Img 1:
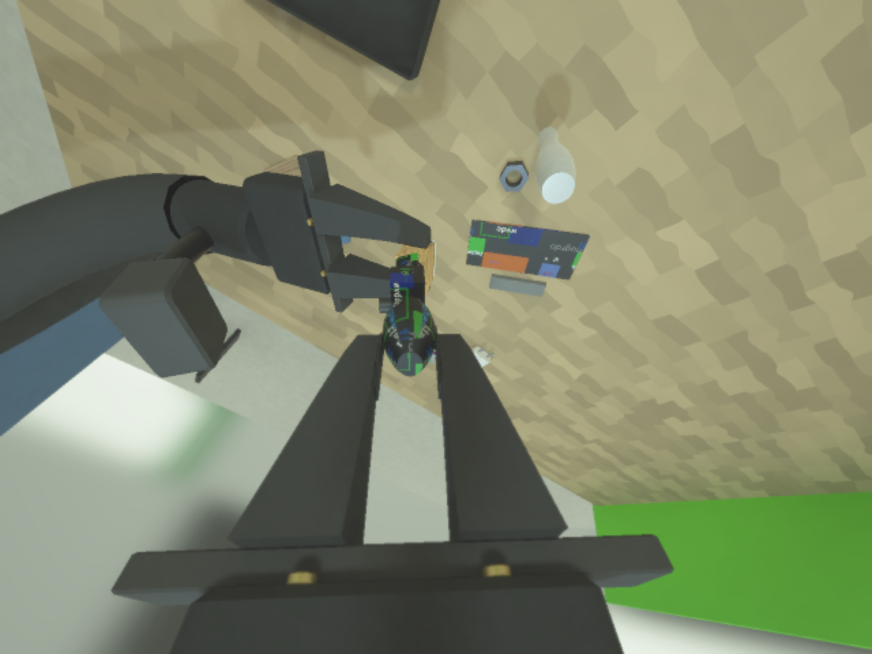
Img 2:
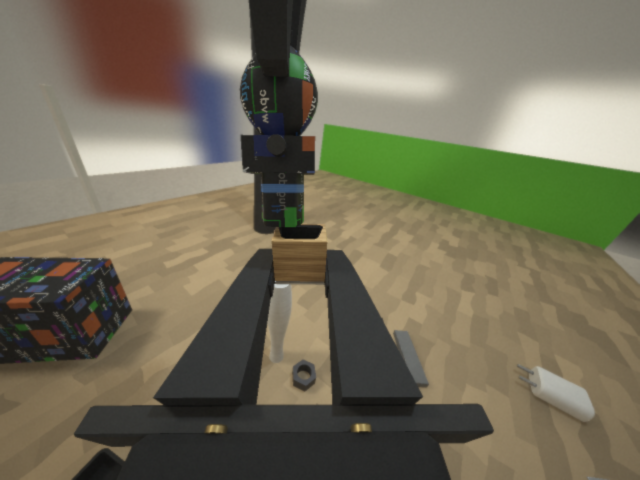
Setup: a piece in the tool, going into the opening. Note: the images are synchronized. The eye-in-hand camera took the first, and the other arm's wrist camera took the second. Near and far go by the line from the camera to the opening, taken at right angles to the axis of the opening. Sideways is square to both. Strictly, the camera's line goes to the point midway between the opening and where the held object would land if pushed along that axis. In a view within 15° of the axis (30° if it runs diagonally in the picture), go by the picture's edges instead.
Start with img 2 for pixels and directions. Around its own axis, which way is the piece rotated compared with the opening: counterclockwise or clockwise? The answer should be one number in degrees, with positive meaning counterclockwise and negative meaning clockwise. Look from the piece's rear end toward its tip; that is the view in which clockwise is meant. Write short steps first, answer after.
Across its tip, its midline runs from (262, 224) to (302, 224)
Matched to the opening, that would run from (262, 224) to (302, 224)
So it's rolled about 0°
Answer: 0
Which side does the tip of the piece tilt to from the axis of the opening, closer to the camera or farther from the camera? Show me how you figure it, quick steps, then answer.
If it were straight, the piece would be seen about 62° from end-on
It's seen about 80° from end-on
Its rear end leans 80 - 62 = 18° farther from the camera, so its tip points closer to the camera
Answer: closer
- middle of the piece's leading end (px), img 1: (407, 268)
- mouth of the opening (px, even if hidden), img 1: (410, 278)
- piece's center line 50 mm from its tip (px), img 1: (409, 336)
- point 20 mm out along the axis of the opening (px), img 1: (398, 300)
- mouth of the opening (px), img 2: (300, 231)
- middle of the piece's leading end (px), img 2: (282, 224)
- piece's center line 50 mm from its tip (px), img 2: (279, 95)
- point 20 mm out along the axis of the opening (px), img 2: (300, 187)
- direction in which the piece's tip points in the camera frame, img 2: [-0.01, 0.97, 0.24]
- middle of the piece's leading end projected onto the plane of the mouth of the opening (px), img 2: (282, 231)
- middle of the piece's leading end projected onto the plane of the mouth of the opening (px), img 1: (409, 265)
